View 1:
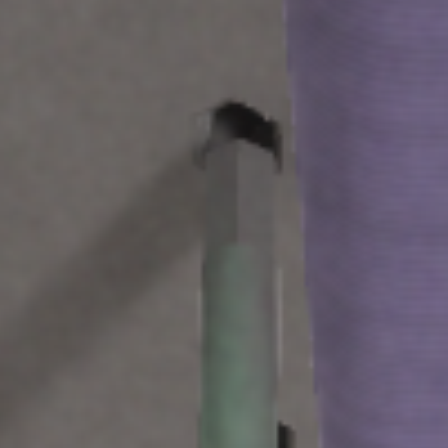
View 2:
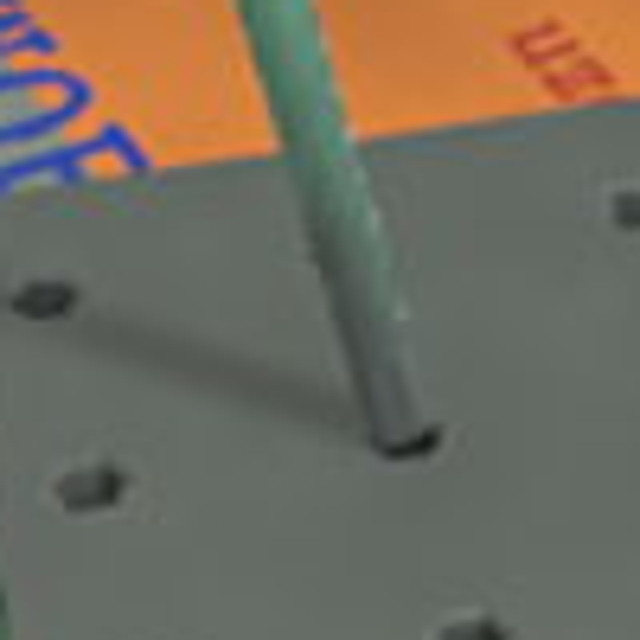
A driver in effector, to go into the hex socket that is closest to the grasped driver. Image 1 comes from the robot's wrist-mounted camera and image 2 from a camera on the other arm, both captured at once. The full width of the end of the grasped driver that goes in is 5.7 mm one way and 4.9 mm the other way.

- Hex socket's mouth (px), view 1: (236, 144)
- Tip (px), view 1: (241, 164)
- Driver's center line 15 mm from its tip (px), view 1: (239, 328)
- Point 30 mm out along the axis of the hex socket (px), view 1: (161, 410)
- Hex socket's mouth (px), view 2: (401, 433)
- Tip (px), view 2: (400, 421)
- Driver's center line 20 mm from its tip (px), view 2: (353, 265)
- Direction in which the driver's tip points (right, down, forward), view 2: [0.23, 0.55, 0.81]
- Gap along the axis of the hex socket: 2 mm
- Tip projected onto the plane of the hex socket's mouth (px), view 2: (400, 439)
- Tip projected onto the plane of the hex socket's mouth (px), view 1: (245, 148)

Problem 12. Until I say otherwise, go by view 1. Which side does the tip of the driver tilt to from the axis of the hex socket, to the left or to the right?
Left

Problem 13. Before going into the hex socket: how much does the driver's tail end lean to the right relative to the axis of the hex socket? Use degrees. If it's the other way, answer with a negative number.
11

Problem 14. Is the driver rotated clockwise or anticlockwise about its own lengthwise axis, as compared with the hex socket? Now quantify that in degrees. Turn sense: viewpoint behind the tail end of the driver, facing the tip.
0°

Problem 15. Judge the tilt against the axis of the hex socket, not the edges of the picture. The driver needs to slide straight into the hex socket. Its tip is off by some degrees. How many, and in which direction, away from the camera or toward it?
9 degrees, toward the camera.
